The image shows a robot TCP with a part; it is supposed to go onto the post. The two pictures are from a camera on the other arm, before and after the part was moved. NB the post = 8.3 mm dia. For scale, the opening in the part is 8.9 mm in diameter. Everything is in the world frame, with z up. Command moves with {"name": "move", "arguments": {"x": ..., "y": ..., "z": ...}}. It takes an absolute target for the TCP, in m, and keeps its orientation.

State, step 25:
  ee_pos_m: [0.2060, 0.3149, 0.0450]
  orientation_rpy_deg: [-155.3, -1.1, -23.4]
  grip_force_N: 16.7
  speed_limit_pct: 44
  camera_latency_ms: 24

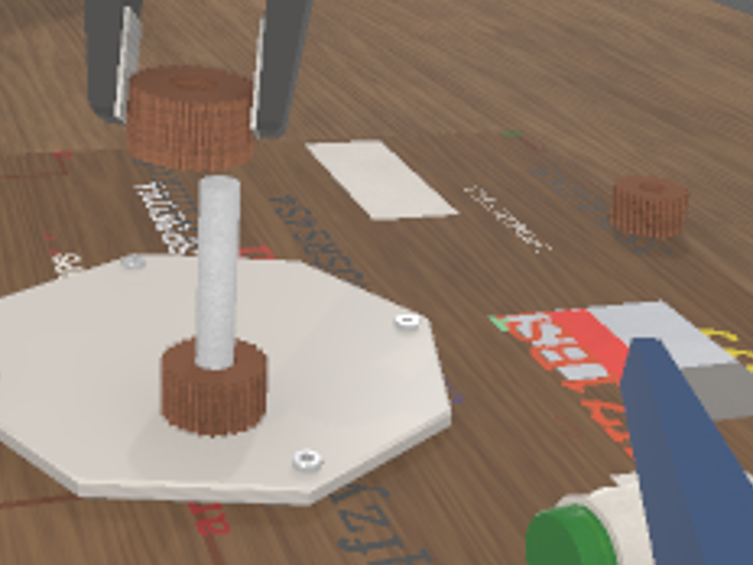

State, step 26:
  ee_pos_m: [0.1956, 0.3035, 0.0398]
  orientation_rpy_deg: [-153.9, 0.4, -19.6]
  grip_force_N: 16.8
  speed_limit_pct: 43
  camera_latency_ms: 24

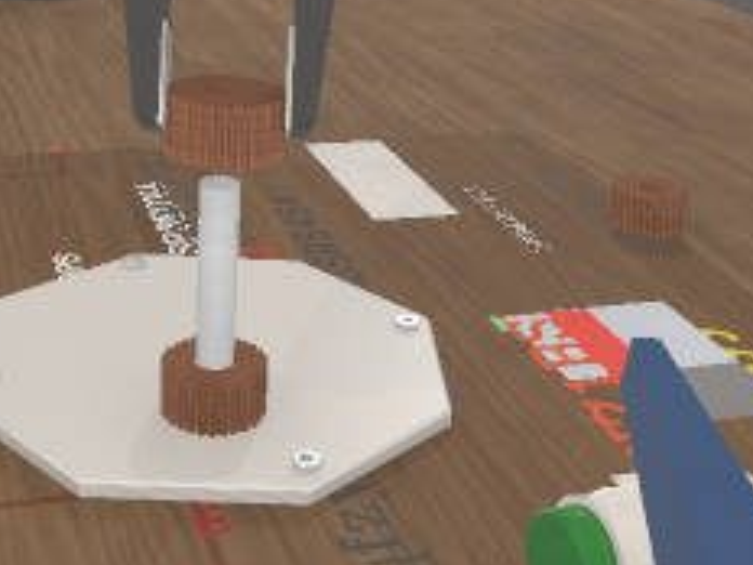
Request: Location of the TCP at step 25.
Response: [0.2060, 0.3149, 0.0450]
